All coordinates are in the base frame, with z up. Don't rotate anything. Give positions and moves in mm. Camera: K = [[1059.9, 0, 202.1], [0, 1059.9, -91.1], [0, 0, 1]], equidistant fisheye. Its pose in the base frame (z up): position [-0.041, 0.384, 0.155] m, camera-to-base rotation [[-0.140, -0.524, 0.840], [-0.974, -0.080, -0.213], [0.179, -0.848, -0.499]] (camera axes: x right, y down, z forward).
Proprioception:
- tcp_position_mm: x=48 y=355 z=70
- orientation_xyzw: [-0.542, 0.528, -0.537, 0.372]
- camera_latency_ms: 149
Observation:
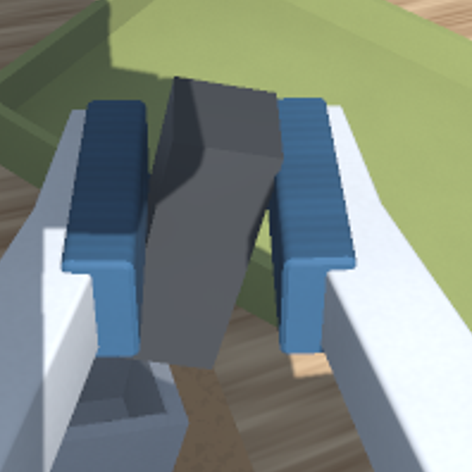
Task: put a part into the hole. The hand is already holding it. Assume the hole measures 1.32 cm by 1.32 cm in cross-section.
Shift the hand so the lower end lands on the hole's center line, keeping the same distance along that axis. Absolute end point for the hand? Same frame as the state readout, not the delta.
x=45 y=363 z=70
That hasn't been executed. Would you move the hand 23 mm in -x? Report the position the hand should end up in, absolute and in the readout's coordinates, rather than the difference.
x=25 y=355 z=70
